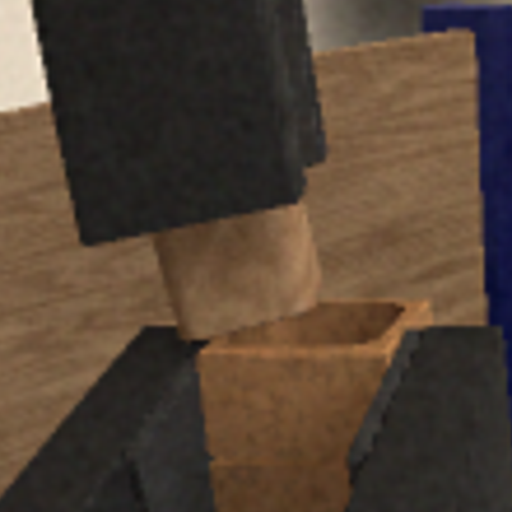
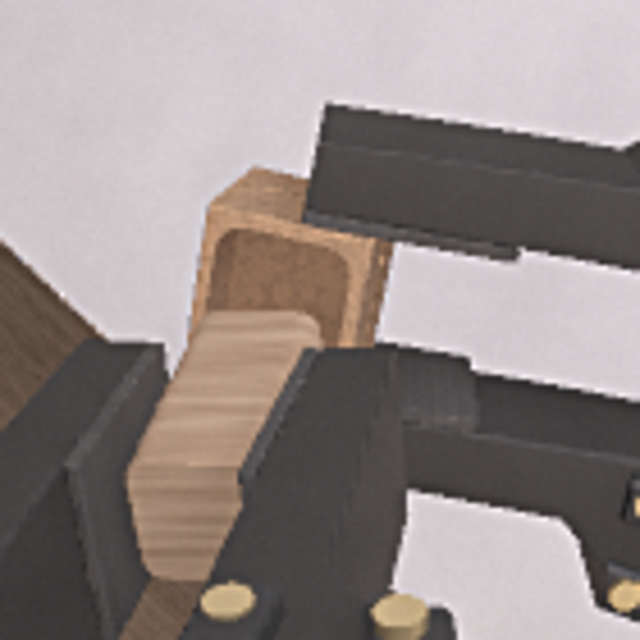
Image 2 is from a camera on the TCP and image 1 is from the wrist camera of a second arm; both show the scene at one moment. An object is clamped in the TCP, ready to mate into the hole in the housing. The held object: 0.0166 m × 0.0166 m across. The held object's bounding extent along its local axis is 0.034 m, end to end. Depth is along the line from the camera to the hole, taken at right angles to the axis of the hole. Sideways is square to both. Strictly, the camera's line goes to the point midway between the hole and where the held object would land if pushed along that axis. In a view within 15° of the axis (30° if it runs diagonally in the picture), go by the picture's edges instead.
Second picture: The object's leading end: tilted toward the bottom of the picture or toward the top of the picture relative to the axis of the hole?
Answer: up
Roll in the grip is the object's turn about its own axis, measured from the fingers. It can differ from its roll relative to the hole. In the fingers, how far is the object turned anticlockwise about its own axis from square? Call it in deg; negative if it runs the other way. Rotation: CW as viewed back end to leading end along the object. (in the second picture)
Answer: 0
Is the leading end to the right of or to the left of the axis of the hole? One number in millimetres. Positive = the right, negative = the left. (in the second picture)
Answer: -2.1
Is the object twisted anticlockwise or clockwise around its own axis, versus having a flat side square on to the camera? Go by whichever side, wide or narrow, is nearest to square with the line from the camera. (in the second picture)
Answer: anticlockwise
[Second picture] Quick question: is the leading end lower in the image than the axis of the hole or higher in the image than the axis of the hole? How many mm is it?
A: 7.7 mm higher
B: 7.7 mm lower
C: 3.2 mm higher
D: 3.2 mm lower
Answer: B
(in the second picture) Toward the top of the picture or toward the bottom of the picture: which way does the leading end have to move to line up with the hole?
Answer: up
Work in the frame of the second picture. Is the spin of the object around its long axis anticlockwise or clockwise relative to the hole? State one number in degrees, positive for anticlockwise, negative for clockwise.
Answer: +12
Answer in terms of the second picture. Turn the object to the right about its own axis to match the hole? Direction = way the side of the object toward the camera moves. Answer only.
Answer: yes
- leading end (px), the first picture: (253, 308)
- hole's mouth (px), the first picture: (318, 323)
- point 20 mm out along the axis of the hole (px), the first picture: (307, 154)
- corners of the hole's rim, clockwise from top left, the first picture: (218, 346), (269, 302), (412, 302), (373, 346)
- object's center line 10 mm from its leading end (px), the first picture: (231, 229)
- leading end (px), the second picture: (262, 366)
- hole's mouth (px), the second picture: (275, 304)
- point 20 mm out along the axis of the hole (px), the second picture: (233, 356)
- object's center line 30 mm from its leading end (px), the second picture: (210, 501)
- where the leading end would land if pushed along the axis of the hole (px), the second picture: (266, 361)
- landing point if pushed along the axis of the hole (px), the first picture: (255, 323)
